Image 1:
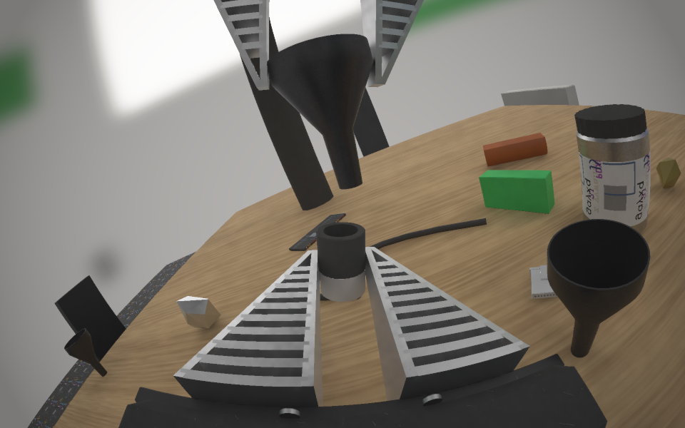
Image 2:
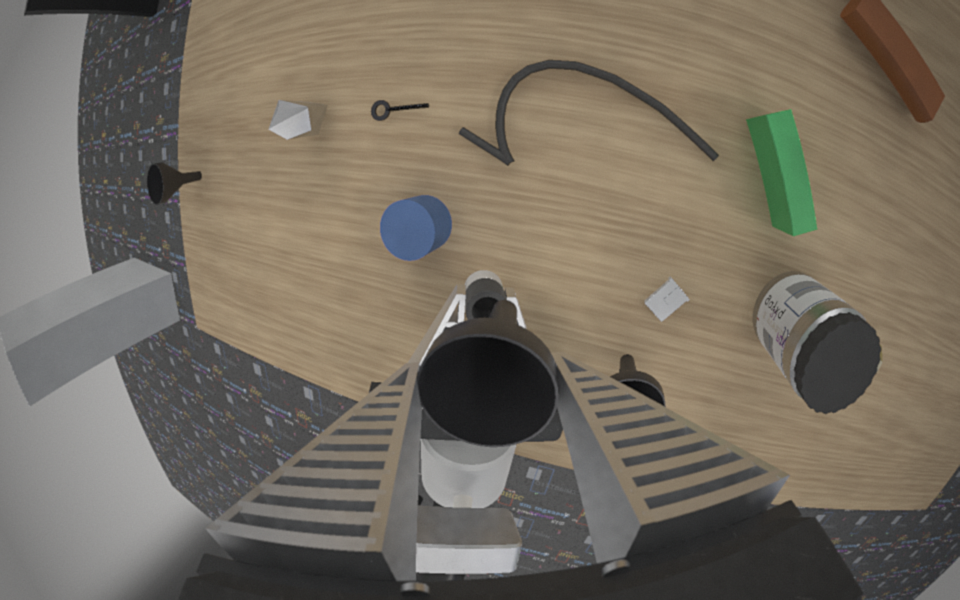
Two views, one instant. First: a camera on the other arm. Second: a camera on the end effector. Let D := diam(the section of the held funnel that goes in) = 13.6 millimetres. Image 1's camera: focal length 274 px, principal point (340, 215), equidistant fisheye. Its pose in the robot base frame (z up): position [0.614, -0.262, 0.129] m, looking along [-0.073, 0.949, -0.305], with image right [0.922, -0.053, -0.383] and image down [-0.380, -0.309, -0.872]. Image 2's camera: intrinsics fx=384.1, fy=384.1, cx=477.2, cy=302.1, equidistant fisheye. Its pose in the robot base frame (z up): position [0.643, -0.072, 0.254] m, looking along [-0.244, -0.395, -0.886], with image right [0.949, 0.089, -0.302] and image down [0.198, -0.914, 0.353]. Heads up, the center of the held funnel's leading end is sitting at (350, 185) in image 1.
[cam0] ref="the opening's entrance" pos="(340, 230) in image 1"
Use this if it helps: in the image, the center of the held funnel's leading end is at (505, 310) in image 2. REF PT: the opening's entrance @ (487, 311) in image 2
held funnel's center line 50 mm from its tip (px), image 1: (323, 76)
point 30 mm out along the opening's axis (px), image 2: (492, 340)
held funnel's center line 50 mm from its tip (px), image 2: (490, 375)
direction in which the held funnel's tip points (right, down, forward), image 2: [0.16, -0.41, 0.90]
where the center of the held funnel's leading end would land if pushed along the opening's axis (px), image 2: (500, 295)
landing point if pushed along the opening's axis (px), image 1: (351, 222)
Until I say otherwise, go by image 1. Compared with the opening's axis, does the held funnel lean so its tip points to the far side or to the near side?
far side
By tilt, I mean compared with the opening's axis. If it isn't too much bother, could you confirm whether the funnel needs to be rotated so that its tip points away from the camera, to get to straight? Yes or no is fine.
No
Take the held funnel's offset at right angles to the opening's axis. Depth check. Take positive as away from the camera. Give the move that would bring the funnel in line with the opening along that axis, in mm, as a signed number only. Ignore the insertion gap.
-9
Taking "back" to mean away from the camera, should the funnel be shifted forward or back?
forward
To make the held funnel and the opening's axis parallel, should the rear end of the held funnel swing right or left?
right
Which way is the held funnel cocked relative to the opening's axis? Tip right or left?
right
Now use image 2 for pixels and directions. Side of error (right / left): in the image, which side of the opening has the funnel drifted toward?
Right
